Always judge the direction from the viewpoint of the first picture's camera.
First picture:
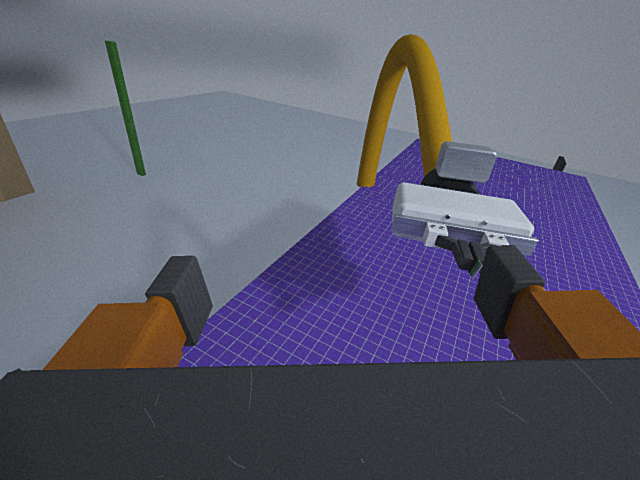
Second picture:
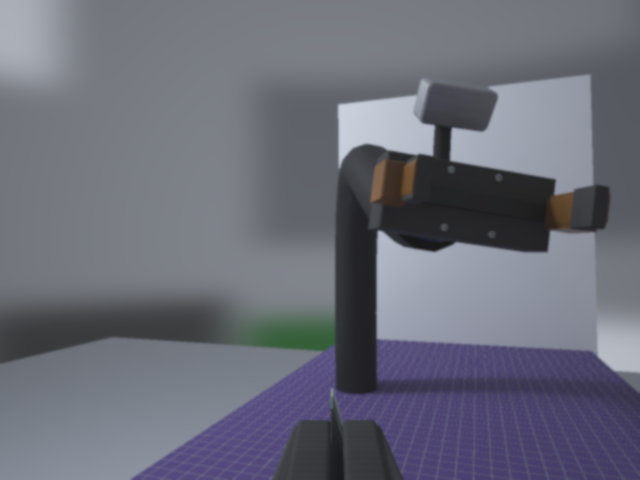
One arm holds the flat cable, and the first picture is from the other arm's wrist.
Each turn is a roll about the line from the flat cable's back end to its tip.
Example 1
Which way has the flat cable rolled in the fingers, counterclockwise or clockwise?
Clockwise
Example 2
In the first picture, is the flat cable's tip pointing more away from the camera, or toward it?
Toward
